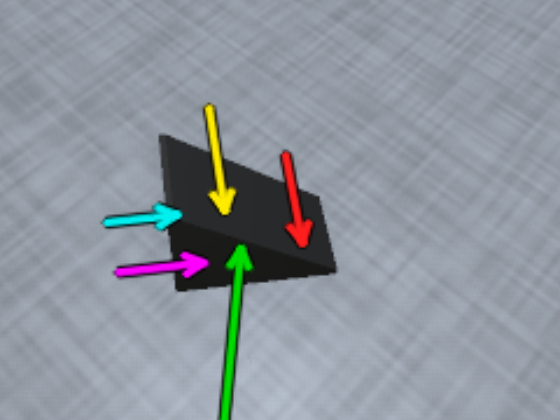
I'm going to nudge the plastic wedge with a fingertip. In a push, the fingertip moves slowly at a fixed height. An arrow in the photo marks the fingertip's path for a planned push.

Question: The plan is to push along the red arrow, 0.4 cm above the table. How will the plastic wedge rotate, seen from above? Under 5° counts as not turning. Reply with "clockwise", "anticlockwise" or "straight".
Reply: clockwise
